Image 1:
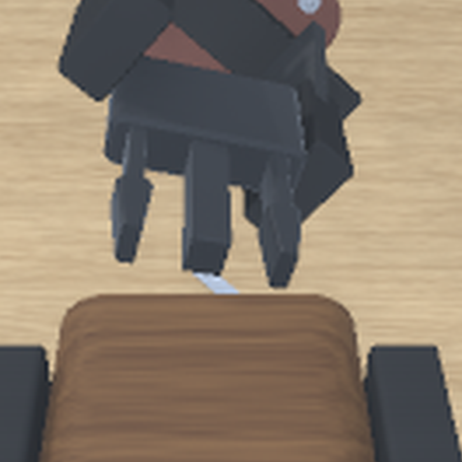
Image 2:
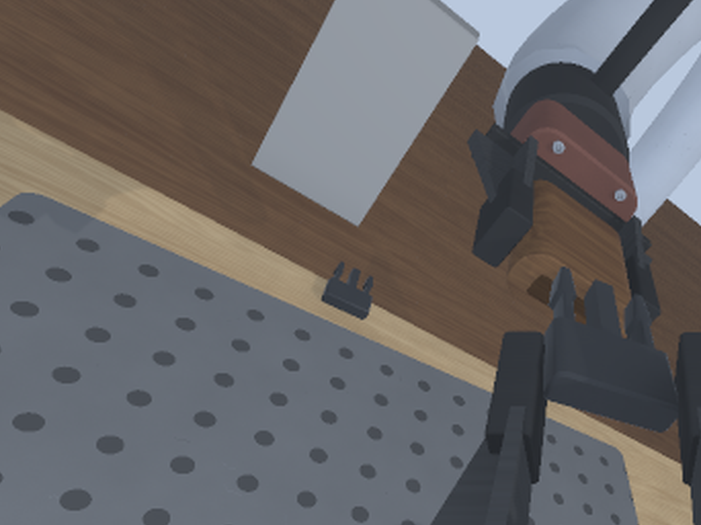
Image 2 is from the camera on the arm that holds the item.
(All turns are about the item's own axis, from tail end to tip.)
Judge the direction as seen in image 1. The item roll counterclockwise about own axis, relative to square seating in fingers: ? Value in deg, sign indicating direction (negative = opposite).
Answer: 28
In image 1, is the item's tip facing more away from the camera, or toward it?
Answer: Toward
